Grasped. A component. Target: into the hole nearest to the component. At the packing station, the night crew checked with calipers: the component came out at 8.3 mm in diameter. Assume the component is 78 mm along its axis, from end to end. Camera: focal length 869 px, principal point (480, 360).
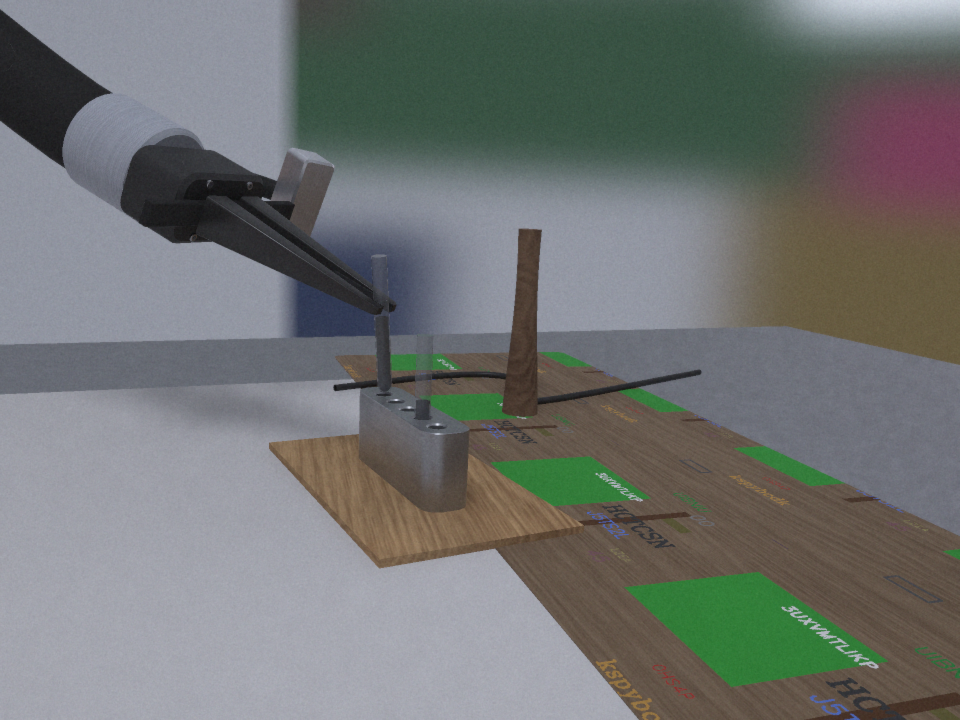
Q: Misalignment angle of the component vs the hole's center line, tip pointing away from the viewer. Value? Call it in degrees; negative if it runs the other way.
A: 6
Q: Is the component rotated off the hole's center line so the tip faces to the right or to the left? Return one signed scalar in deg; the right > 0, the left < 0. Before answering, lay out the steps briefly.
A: Tip at (385, 392)
50 mm back along its center line: (381, 306)
If it were straight, that would be at (387, 304)
The difference has a component of 6.2 px to the left
At about 1.83 px/mm, that's 6.2 / 1.83 = 3.4 mm
Its rear end leans asin(3.4 / 50) = 4° that way, so its tip points to the right
=> 4
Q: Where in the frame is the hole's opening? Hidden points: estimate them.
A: (383, 394)
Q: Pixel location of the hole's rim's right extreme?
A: (391, 394)
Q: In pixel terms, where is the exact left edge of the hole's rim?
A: (375, 393)
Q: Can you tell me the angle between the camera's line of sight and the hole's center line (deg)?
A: 77°
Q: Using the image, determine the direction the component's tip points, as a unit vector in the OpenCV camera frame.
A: [0.01, 0.95, 0.30]
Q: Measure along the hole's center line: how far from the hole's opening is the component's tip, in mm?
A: 1.7 mm
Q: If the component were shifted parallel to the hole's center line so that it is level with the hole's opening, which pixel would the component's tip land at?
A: (385, 395)
